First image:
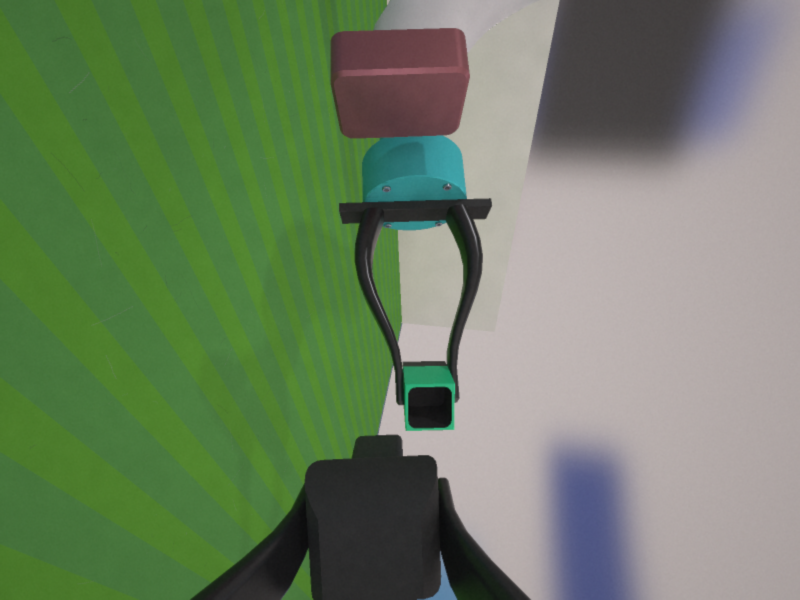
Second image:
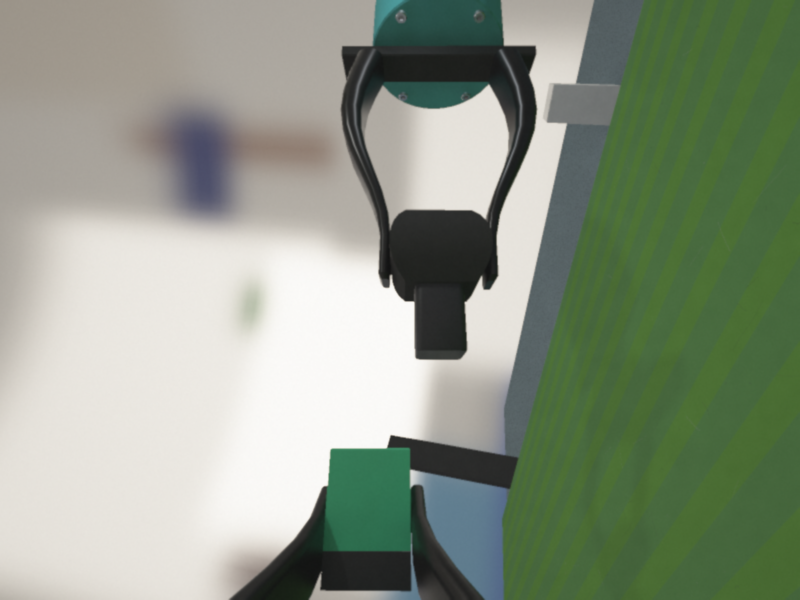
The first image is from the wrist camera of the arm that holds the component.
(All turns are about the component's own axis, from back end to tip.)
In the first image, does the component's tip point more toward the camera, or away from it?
Away
